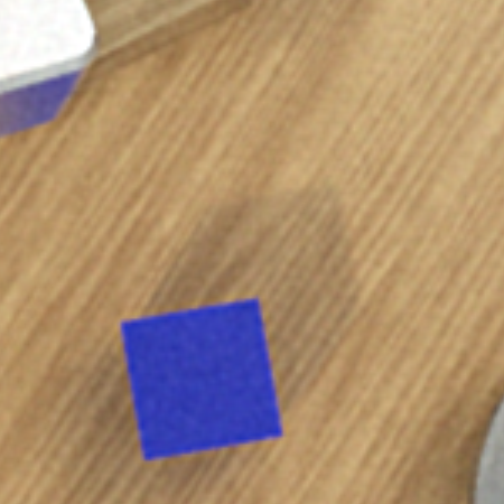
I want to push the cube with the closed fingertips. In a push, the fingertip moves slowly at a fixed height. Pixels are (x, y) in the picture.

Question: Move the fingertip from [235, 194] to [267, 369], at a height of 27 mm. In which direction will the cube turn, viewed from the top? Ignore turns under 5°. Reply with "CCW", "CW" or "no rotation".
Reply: CW
